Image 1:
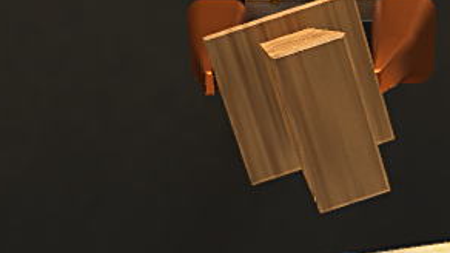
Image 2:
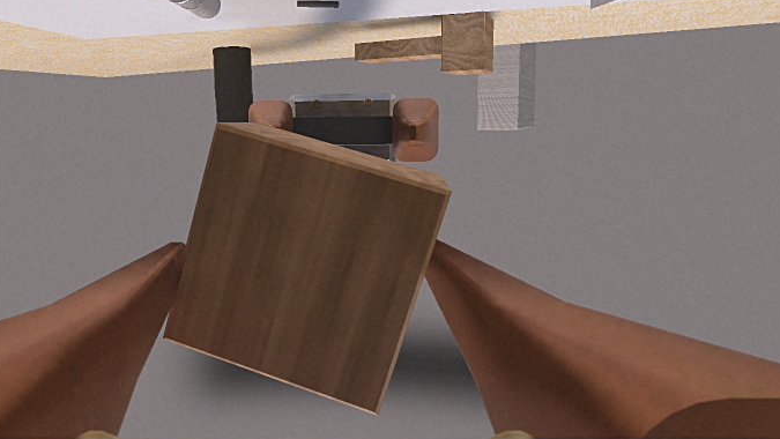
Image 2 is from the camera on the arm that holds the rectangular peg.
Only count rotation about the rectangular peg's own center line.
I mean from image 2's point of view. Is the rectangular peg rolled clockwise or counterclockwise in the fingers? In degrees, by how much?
16 deg clockwise
